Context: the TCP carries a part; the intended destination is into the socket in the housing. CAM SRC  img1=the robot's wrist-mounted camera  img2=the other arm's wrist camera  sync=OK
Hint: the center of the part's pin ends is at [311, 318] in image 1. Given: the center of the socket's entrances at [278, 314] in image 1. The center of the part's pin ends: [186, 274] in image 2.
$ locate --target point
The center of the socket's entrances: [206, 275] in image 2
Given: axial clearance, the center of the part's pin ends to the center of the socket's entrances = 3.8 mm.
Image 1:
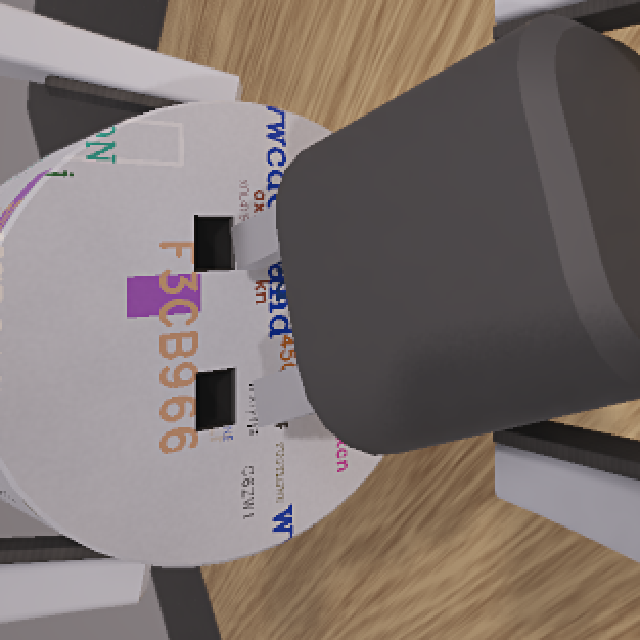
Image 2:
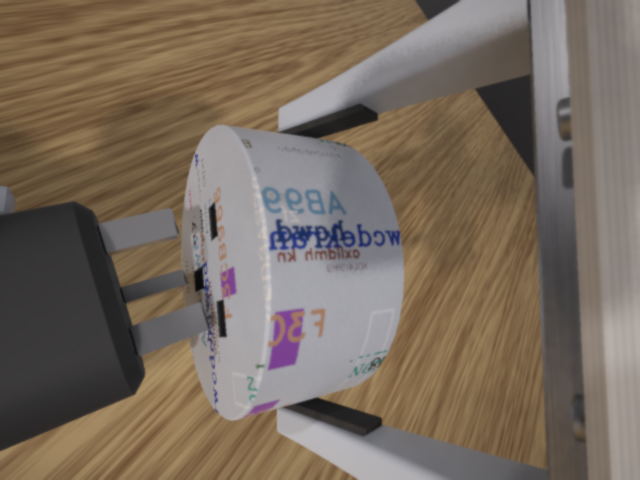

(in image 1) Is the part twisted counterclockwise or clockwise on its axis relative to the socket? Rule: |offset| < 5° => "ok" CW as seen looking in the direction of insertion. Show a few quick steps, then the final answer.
Across its tip, its midline runs from [297, 230] to [326, 413]
Matched to the socket, that would run from [297, 230] to [326, 413]
So it's rolled about 0°
Answer: ok
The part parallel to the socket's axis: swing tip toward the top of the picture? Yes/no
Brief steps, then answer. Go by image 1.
Tip at [311, 318]
50 mm back along its center line: [573, 217]
If it were straight, that would be at [552, 318]
The difference has a component of 103.5 px toward the top of the picture
At about 8.76 px/mm, that's 103.5 / 8.76 = 11.8 mm
Its tail end leans asin(11.8 / 50) = 14° that way, so its tip points toward the bottom of the picture
Answer: Yes
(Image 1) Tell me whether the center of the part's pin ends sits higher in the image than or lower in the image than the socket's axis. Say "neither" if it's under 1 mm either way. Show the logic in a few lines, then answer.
Tip at [311, 318], socket at [278, 314]
Gap along the axis ≈ 3.8 mm
Pushed straight in, it lands at [298, 319]
Its miss has a component of 4.9 px toward the bottom of the picture
Scale that way ≈ 6.61 px/mm
Offset = 4.9 / 6.61 = 0.7 mm
Answer: neither
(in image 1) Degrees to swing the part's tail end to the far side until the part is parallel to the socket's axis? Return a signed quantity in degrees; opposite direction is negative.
-6
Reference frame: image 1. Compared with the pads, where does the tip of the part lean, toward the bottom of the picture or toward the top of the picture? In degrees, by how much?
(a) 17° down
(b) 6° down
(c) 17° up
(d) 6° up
a
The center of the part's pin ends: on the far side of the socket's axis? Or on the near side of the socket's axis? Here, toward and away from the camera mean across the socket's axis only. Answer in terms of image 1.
Far side
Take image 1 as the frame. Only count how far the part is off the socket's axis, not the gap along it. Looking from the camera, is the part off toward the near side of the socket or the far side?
Far side
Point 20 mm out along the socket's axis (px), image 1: [352, 313]
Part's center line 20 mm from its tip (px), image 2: [96, 301]
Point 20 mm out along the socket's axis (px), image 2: [112, 281]
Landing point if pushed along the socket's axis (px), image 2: [202, 273]
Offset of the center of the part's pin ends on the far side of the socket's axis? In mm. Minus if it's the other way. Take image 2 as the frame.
3.3
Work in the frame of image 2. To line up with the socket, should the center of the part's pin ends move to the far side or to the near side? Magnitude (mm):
Near side, 3.3 mm
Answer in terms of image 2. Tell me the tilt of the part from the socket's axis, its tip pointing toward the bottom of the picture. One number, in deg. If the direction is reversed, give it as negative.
-14
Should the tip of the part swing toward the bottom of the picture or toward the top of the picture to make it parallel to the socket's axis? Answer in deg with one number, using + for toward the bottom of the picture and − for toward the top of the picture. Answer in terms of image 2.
14
